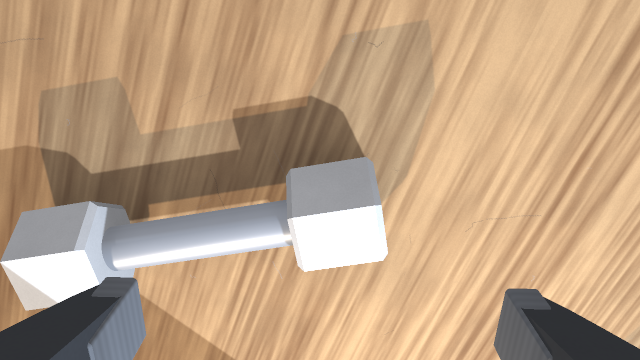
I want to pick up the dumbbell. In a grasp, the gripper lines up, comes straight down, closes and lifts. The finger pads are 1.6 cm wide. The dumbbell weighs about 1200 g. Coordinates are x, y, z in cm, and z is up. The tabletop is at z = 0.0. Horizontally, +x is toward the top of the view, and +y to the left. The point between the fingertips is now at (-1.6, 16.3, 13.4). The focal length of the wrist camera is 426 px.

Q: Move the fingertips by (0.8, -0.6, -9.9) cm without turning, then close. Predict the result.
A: A finger catches its edge, and pushes it aside.

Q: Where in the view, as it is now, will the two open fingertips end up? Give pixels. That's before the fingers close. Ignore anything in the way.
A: (237, 156) and (434, 161)
